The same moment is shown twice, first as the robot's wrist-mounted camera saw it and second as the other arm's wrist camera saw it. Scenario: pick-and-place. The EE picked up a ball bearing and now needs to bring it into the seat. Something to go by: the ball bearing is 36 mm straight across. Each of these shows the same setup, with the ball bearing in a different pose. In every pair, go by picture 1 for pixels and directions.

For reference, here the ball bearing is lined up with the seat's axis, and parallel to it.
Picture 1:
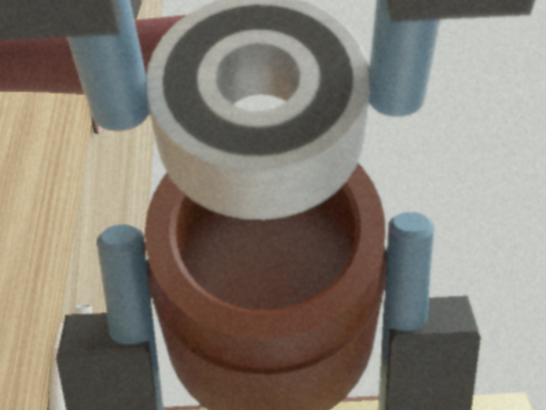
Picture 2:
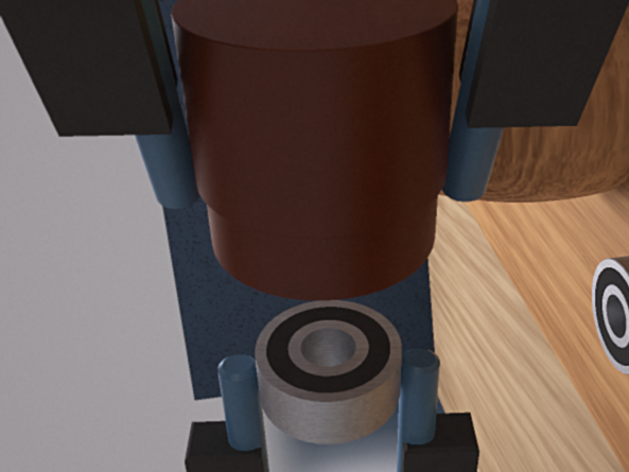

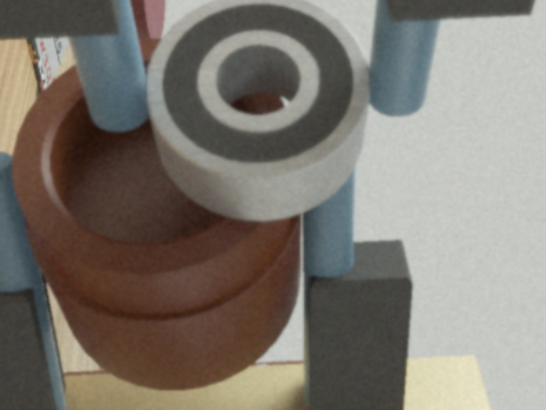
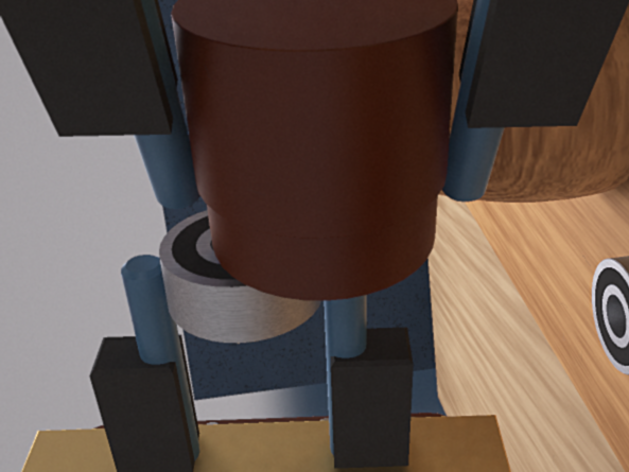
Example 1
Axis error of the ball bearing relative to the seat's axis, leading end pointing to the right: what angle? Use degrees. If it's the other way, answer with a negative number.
0
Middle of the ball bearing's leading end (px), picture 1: [260, 125]
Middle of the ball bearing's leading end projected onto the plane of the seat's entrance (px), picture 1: [261, 135]
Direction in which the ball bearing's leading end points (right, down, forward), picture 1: [-0.01, 0.53, 0.85]
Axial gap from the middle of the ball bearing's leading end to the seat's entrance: 3.0 mm

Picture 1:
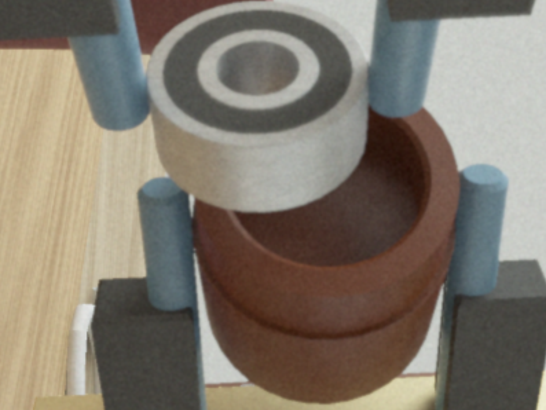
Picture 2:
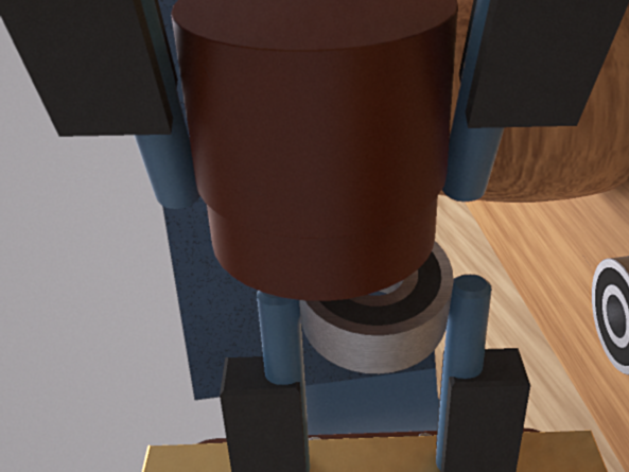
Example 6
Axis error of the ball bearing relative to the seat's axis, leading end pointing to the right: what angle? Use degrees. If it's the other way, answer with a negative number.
1
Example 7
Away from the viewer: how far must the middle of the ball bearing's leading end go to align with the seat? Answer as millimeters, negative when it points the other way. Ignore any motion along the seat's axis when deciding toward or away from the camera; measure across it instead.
-0.4
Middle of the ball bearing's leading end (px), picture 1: [260, 131]
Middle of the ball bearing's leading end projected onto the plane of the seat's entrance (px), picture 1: [262, 171]
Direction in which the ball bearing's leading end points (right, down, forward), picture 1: [0.01, 0.73, 0.68]
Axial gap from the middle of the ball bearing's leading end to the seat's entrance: 13.0 mm

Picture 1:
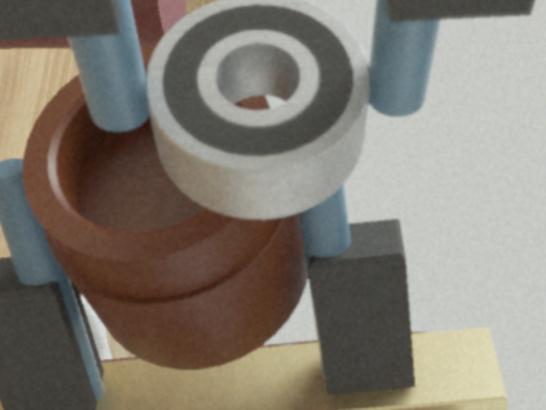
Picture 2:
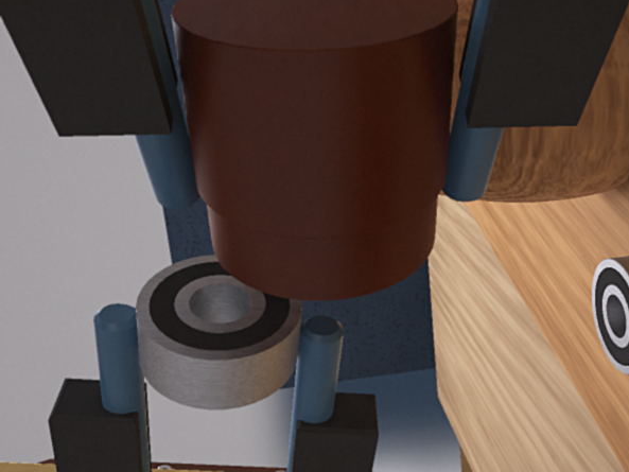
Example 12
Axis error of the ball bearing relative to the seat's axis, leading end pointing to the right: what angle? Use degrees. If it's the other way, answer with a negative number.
-6
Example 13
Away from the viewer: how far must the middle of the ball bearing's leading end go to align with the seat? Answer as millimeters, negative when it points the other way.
14.2
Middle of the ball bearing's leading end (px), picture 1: [260, 127]
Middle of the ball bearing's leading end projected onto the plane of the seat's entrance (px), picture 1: [270, 166]
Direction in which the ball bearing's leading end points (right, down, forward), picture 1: [0.00, 0.59, 0.81]
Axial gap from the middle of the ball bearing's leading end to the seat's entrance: 12.9 mm

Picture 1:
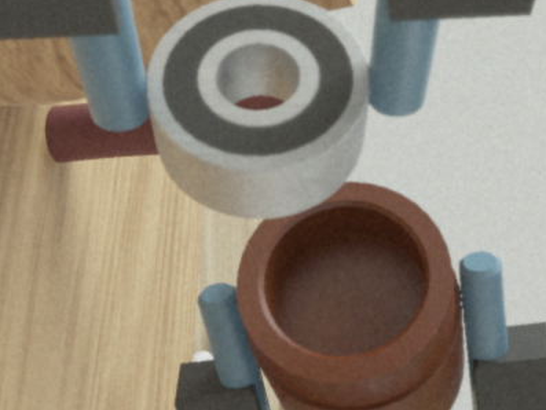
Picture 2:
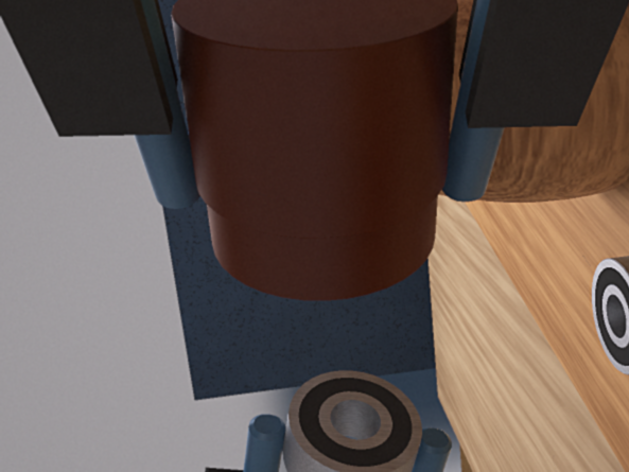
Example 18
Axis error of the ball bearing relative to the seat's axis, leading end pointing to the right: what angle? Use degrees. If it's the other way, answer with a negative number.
-9
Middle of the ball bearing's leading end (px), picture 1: [260, 127]
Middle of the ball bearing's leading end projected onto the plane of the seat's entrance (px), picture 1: [313, 277]
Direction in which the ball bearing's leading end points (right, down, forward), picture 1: [0.00, 0.59, 0.81]
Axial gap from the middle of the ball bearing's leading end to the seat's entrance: 61.1 mm
